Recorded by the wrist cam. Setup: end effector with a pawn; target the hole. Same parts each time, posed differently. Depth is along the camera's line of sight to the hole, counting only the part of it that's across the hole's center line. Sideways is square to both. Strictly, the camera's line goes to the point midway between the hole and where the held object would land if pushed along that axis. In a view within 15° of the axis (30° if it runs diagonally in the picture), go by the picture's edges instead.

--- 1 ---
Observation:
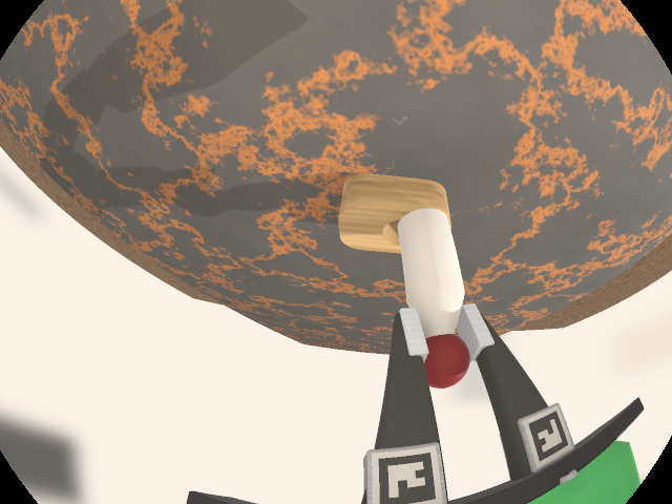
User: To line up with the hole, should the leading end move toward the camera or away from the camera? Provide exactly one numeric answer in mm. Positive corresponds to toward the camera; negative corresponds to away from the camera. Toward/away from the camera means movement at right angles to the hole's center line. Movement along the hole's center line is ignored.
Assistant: -11.1

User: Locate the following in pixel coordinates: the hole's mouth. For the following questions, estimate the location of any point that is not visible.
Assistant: (406, 233)

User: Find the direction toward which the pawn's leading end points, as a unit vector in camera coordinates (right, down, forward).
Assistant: [0.02, -0.89, 0.46]

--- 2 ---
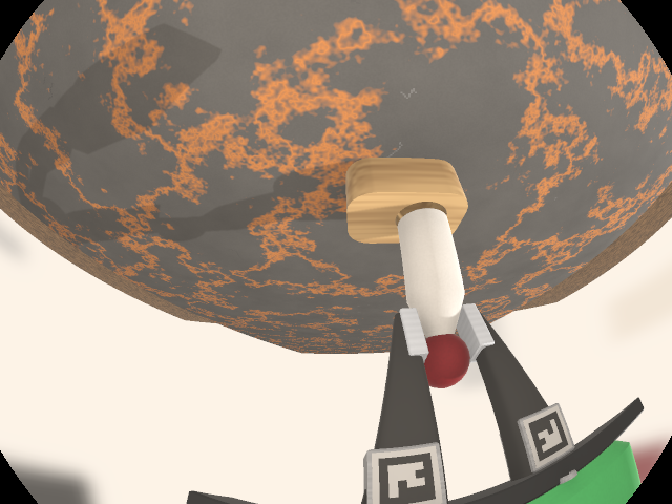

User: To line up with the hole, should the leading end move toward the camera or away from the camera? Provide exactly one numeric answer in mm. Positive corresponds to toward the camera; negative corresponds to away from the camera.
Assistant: 0.0

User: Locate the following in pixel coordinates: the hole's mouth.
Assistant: (421, 218)

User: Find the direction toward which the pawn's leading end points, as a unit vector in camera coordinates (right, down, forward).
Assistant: [0.02, -0.89, 0.46]

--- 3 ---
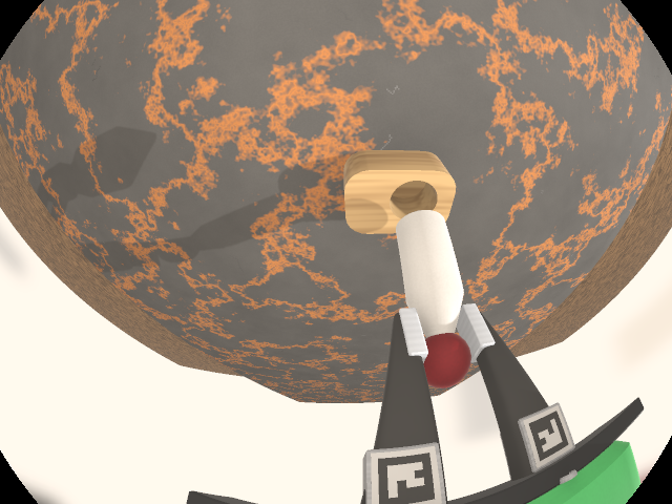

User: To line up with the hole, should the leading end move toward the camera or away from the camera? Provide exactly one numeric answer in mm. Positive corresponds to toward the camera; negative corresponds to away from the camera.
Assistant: +2.9

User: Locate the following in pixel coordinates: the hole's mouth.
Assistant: (414, 201)

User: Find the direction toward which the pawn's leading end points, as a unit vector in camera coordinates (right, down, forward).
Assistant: [0.01, -0.86, 0.51]

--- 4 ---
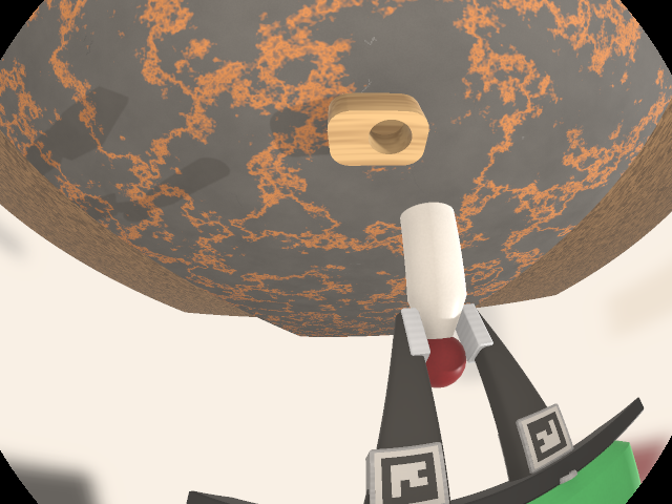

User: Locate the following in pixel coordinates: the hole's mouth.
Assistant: (390, 137)

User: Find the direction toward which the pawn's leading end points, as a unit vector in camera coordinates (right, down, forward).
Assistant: [0.00, -0.96, 0.29]

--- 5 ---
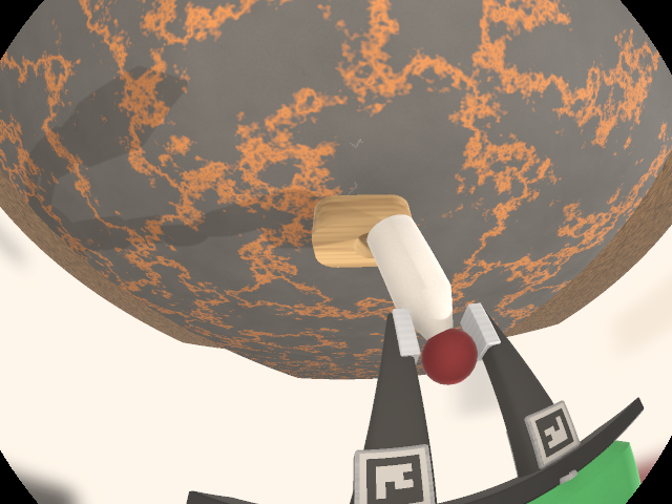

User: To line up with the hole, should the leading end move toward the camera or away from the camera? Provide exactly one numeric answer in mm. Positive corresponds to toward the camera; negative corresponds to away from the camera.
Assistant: -19.6

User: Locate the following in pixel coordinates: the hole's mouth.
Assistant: (375, 245)

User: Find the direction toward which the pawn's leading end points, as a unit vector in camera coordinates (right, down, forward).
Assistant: [-0.26, -0.79, 0.56]

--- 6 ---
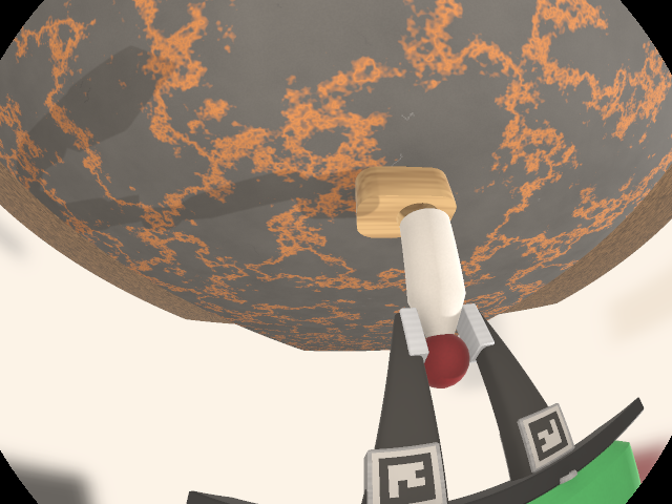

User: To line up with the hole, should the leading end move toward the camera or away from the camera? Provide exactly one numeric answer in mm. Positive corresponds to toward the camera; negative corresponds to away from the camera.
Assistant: -17.9

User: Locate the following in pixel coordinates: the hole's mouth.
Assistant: (417, 217)

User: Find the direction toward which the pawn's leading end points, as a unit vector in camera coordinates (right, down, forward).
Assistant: [0.04, -0.88, 0.47]

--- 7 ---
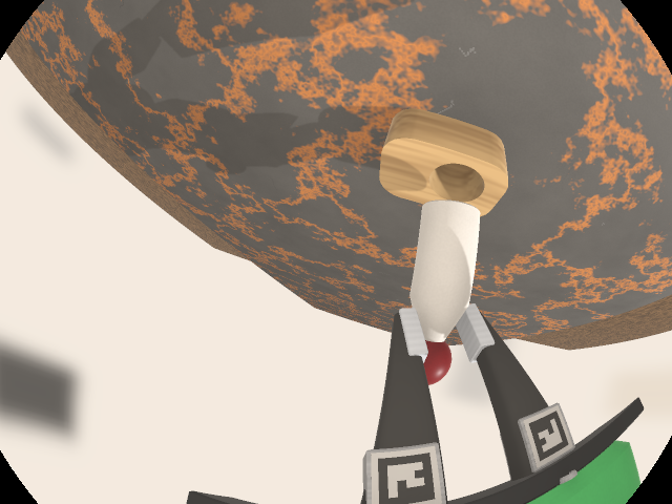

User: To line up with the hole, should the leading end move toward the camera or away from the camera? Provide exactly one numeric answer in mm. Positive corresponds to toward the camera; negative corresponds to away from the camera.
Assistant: -1.6

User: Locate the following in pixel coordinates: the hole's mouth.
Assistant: (456, 184)

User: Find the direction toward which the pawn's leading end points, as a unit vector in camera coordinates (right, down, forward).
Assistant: [0.17, -0.99, 0.03]

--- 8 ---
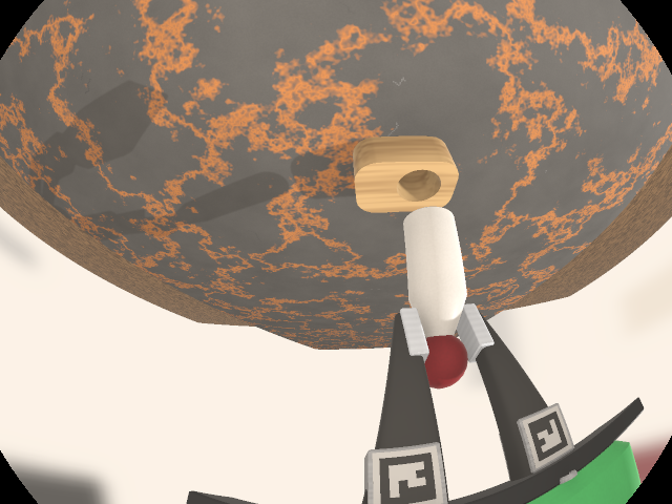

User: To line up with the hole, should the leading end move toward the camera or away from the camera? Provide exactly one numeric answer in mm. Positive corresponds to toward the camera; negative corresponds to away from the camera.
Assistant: -6.1

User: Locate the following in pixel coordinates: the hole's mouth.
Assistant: (419, 186)

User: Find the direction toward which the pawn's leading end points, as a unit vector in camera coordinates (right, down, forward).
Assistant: [0.06, -0.91, 0.42]
